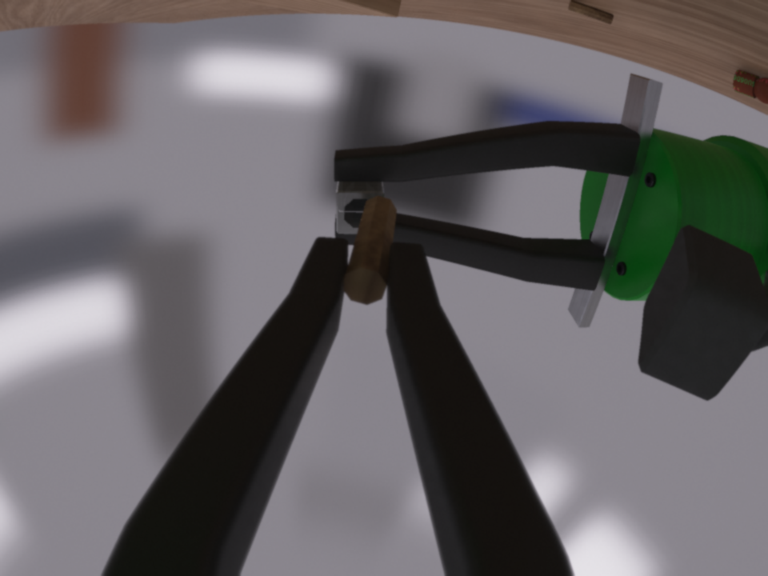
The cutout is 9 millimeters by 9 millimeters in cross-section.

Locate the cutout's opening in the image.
(359, 213)

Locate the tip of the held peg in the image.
(379, 211)

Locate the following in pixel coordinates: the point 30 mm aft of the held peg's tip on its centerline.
(367, 272)

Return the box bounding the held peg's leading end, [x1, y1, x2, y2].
[363, 196, 396, 225]

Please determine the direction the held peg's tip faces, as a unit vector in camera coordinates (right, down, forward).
[0.08, -0.59, 0.81]

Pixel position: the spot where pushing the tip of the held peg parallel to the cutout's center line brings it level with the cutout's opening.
(379, 205)

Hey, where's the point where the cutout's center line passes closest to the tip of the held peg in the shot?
(359, 219)

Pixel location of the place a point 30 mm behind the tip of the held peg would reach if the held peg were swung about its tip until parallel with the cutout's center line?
(385, 270)

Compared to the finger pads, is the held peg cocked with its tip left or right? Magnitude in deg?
Right, 4°

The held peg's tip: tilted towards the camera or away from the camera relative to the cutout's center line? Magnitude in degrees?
Towards, 1°

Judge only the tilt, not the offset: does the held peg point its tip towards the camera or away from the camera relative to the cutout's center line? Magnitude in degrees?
Towards, 1°

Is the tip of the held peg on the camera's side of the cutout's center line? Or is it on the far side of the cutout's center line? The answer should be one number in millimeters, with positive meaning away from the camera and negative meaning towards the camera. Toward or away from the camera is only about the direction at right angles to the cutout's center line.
-2
